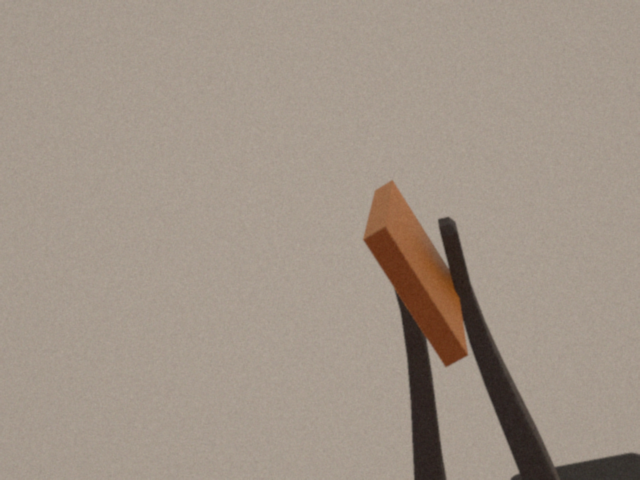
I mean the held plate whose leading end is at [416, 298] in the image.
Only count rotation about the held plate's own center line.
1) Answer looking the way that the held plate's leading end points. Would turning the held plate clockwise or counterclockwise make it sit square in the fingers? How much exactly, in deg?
17.4 degrees counterclockwise

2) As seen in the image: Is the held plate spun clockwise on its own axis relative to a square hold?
no

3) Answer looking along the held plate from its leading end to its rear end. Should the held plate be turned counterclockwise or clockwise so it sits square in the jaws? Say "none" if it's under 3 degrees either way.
clockwise

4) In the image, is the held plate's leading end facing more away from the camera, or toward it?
toward

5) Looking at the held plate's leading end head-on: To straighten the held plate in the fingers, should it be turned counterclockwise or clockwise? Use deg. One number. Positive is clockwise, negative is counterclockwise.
17.4
